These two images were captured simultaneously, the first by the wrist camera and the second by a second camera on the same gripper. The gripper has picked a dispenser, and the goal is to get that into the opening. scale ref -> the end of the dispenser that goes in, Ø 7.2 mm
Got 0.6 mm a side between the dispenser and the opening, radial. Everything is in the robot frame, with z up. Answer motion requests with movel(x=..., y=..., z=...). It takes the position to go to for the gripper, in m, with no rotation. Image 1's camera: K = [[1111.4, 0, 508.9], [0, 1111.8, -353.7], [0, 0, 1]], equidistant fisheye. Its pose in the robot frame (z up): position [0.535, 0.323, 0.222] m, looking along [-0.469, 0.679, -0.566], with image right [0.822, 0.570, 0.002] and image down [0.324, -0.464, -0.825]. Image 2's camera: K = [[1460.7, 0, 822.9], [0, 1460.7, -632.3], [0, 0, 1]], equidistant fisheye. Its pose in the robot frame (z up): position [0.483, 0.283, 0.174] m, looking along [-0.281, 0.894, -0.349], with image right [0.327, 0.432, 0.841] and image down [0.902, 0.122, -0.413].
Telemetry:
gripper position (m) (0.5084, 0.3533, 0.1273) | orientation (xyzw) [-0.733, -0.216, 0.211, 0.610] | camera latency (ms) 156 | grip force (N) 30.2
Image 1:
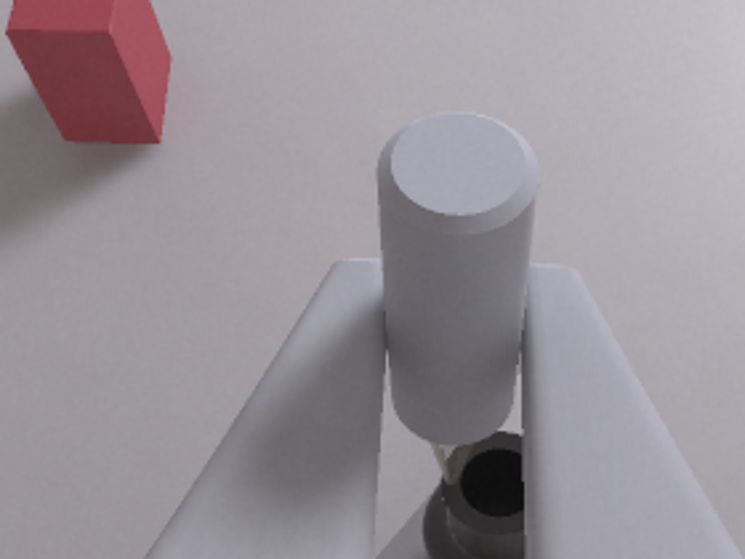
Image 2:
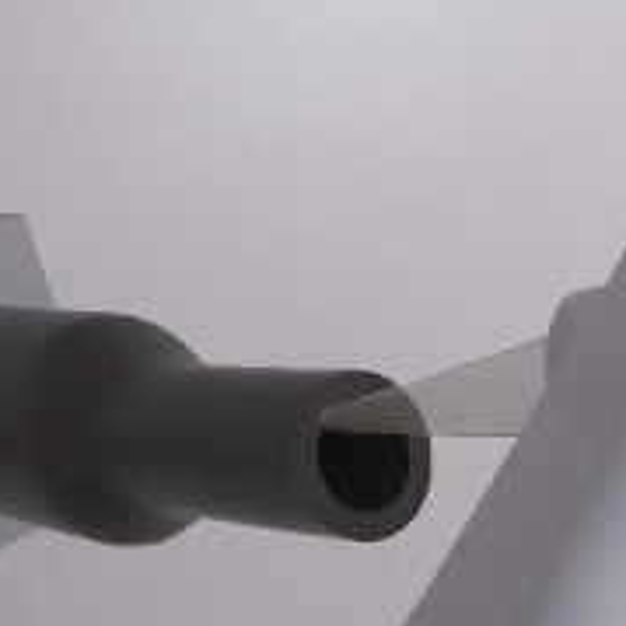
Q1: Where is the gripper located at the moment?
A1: (0.5084, 0.3533, 0.1273)
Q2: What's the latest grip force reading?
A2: 30.2 N
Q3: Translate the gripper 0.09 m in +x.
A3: movel(x=0.5984, y=0.3533, z=0.1273)
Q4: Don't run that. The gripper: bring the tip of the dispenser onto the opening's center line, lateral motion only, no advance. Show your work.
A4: Now at (0.5084, 0.3533, 0.1273)
Move by (0.0043, 0.0029, 0.0000)
x: 0.5084 + 0.0043 = 0.5127
y: 0.3533 + 0.0029 = 0.3562
z: 0.1273 + 0.0000 = 0.1273
=> movel(x=0.5127, y=0.3562, z=0.1273)
